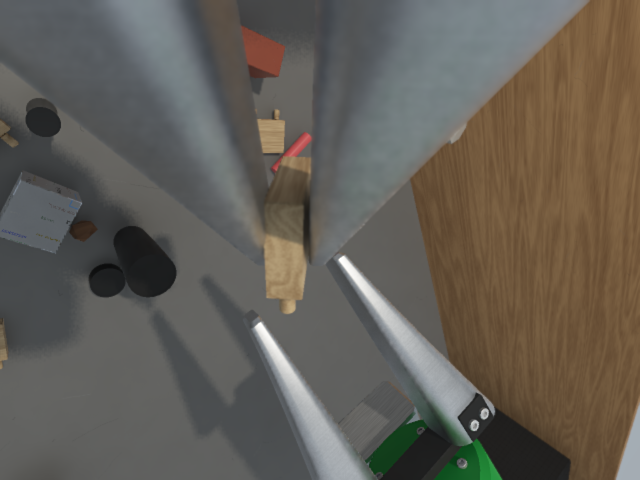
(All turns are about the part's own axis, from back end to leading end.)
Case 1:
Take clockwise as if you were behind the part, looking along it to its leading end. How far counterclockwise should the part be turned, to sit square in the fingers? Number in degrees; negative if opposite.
4
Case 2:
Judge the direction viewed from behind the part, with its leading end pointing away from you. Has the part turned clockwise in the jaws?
yes
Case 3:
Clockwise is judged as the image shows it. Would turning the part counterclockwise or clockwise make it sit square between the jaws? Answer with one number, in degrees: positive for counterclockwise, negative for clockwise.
4
